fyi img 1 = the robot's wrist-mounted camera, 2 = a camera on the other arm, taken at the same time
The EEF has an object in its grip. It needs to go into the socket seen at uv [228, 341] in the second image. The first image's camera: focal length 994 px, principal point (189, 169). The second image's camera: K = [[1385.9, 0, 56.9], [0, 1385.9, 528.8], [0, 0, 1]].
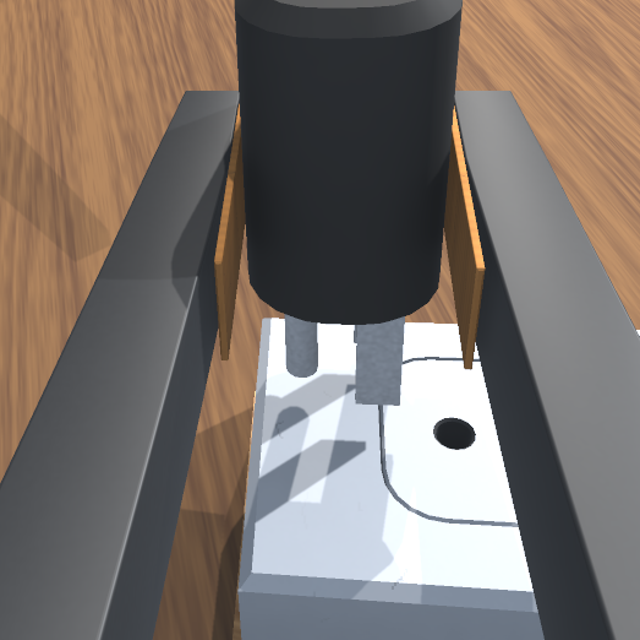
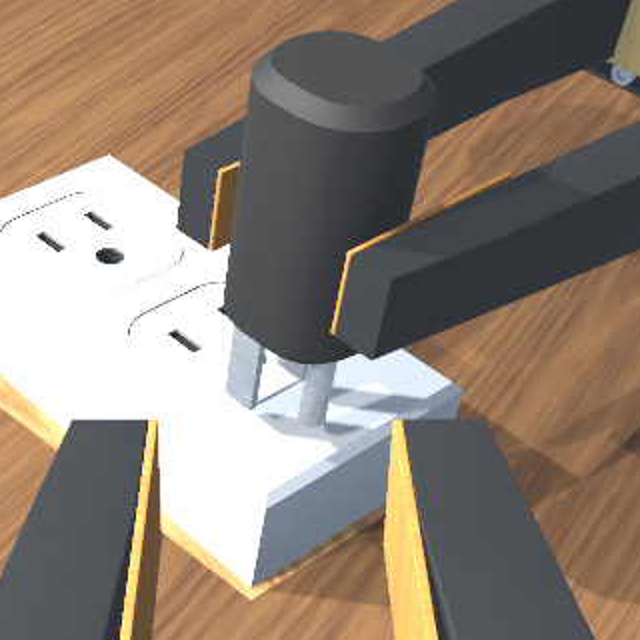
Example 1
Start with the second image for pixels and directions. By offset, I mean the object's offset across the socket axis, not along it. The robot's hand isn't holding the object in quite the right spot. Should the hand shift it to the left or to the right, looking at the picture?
It should shift it to the left.
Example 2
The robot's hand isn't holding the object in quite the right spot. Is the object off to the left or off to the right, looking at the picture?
It's off to the right.
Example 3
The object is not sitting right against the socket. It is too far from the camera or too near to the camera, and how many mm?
Too near to the camera, by 20 mm.
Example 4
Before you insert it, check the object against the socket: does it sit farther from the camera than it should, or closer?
Closer
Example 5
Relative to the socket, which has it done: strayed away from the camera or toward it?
toward
